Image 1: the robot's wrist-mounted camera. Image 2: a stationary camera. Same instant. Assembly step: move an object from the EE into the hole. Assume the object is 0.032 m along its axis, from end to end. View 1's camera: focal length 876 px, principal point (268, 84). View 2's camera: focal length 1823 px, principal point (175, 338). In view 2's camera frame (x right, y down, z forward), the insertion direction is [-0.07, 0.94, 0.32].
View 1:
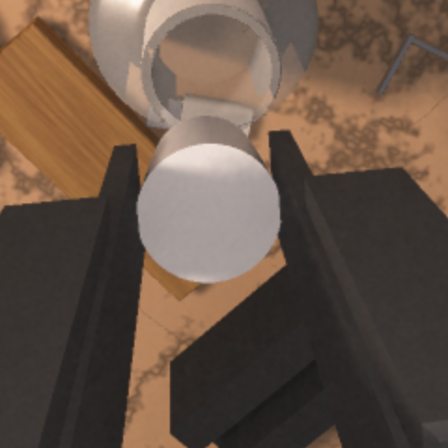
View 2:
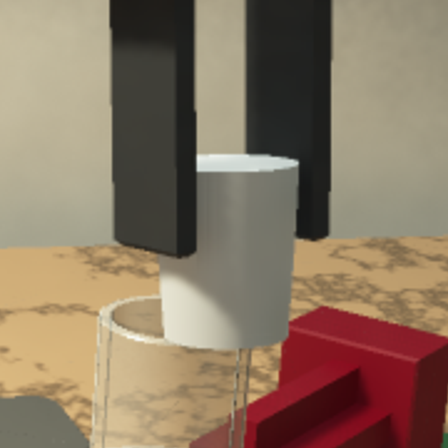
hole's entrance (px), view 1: (211, 72)
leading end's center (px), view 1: (205, 166)
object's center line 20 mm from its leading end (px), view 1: (207, 194)
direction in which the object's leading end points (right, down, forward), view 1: [-0.09, -0.18, 0.98]
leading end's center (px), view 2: (226, 335)
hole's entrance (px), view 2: (176, 318)
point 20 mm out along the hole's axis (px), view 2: (184, 219)
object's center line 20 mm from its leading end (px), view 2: (225, 228)
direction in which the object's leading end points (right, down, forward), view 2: [0.01, 0.98, 0.21]
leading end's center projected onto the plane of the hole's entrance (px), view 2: (224, 353)
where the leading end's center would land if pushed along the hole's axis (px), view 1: (204, 160)
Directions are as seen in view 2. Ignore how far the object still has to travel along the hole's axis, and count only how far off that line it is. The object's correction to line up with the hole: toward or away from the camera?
Away
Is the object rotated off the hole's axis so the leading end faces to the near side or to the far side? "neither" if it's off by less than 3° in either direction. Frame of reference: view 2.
near side
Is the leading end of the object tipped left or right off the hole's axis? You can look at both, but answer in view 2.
right
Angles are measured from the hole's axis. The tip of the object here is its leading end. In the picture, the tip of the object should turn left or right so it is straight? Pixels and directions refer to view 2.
left
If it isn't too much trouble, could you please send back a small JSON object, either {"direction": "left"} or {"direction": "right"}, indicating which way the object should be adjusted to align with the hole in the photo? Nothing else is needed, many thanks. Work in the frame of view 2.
{"direction": "left"}
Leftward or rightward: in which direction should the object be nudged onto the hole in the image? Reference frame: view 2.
Leftward
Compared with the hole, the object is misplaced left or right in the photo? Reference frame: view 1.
Left
